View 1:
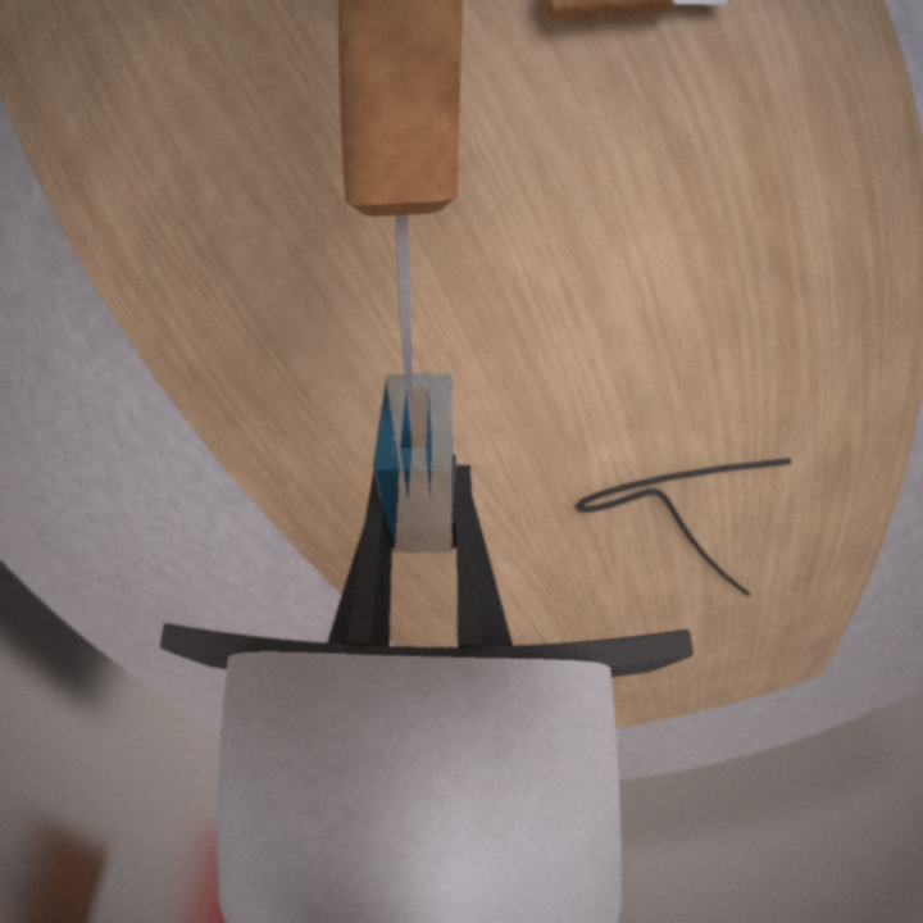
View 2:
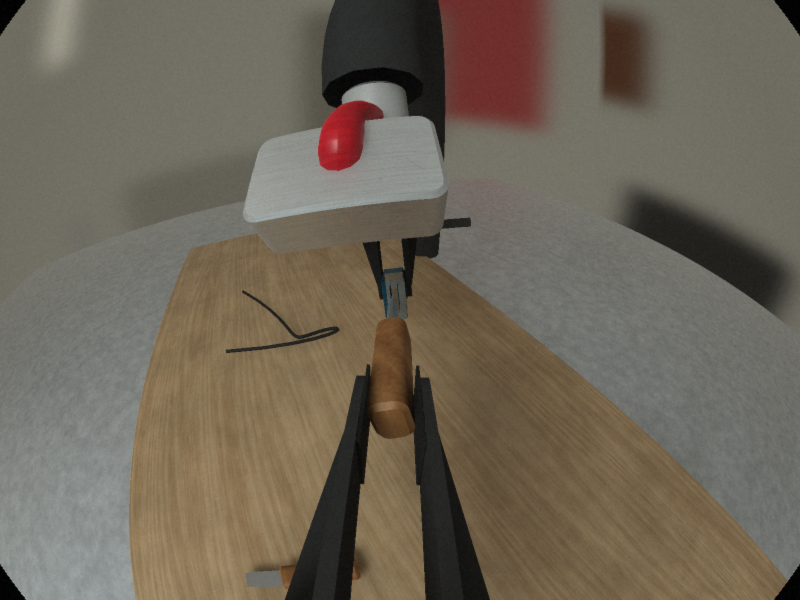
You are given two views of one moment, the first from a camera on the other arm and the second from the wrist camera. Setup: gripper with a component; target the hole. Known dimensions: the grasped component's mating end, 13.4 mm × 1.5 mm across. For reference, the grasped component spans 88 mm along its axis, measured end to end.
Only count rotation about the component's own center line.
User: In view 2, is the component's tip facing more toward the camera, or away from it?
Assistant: Away
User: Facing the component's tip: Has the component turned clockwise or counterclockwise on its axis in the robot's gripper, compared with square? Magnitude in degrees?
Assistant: Clockwise, 16 degrees
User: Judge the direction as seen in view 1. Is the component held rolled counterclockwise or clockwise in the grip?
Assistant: Counterclockwise
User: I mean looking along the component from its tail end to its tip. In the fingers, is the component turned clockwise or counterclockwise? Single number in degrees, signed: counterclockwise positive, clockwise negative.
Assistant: 16
